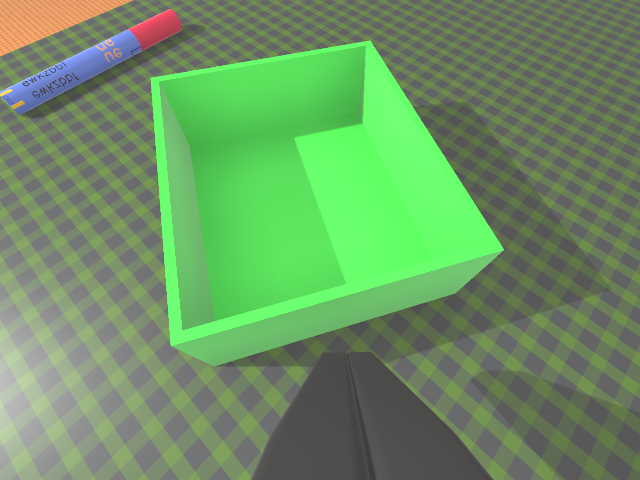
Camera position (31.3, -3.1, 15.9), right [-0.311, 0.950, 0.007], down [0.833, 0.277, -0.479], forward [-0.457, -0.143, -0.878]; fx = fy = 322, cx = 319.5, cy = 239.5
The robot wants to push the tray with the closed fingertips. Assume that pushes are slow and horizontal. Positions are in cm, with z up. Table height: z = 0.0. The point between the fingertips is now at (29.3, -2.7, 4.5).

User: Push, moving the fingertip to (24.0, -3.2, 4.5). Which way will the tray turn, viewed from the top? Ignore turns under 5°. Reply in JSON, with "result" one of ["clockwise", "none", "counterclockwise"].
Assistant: {"result": "counterclockwise"}
